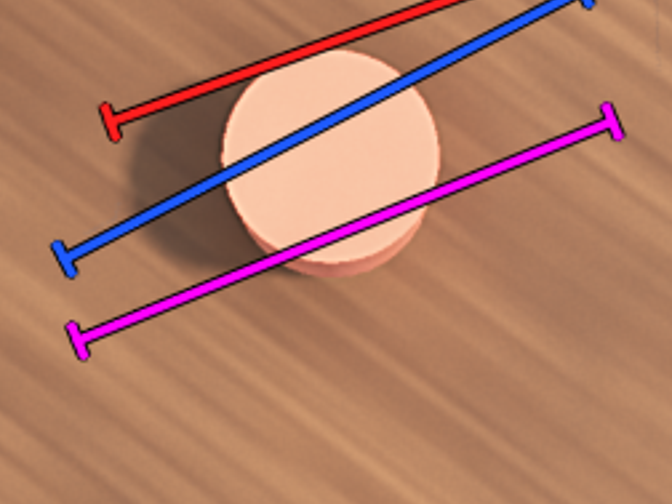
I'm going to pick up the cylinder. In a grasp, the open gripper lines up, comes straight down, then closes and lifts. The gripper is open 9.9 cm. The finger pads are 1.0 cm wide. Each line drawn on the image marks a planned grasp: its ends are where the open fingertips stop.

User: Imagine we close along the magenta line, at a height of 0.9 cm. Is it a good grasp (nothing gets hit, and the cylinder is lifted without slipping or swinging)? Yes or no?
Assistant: Yes
